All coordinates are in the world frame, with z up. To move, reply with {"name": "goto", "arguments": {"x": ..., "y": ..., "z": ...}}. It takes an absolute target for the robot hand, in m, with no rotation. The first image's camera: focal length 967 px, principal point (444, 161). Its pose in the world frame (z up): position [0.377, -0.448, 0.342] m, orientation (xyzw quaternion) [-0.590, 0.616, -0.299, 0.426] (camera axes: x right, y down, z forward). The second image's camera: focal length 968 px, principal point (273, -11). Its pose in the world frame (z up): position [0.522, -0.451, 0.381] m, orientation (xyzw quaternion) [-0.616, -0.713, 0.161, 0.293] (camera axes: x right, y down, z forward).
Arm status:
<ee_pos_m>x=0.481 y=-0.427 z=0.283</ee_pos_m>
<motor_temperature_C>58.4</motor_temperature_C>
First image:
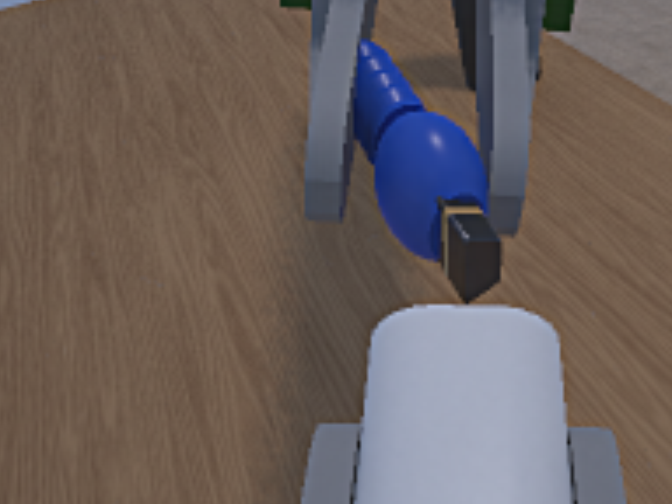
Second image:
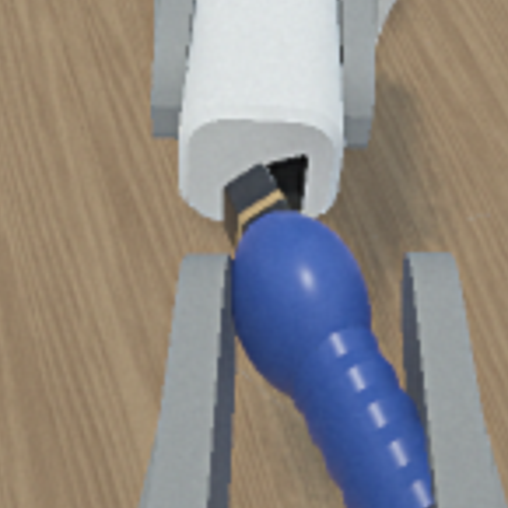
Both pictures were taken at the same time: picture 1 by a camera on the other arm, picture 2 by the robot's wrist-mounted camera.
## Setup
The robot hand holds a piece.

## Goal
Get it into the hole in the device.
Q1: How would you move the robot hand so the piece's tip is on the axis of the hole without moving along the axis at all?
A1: {"name": "goto", "arguments": {"x": 0.482, "y": -0.420, "z": 0.276}}
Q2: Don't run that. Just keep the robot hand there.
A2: {"name": "goto", "arguments": {"x": 0.481, "y": -0.427, "z": 0.283}}
